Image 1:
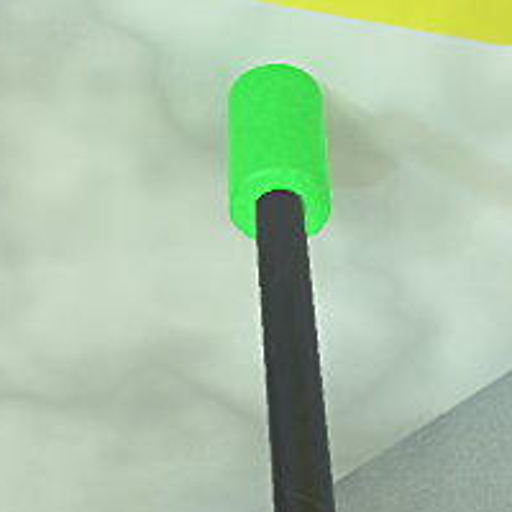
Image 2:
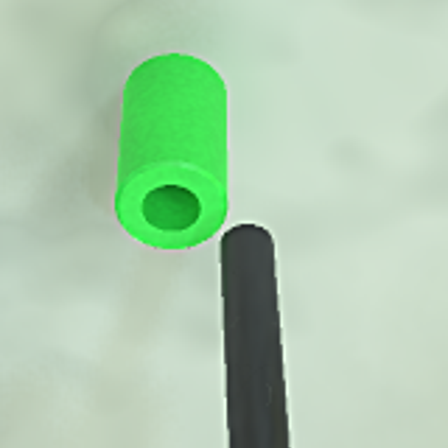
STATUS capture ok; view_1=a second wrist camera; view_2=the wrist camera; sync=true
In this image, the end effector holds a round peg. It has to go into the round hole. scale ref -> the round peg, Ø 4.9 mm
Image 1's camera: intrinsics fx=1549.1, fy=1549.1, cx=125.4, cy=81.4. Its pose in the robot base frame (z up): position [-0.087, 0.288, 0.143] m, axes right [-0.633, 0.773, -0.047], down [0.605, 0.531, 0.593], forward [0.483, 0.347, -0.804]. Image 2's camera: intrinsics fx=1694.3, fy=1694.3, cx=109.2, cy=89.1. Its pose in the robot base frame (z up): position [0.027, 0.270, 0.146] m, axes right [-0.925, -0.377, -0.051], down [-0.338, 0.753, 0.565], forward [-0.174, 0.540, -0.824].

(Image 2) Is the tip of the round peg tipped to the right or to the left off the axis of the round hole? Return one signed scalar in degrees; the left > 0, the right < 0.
1

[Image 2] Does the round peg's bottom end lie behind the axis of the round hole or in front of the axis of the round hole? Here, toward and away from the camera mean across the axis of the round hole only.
In front

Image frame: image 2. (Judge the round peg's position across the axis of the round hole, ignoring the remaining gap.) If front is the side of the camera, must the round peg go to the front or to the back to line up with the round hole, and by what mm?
To the back, 3 mm.

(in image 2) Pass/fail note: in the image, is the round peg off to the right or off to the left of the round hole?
Off to the right

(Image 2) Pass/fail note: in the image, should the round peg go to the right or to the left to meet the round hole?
To the left
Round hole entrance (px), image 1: [280, 209]
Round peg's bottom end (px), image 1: [279, 209]
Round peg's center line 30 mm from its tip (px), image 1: [299, 445]
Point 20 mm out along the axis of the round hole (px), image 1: [287, 348]
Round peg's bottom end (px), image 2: [246, 244]
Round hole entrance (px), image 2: [171, 208]
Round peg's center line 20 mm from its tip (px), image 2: [256, 406]
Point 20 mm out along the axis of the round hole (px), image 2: [166, 353]
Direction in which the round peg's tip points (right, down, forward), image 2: [0.03, -0.58, 0.82]
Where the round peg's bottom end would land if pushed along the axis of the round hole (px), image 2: [245, 185]
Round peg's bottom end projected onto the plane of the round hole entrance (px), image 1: [276, 153]
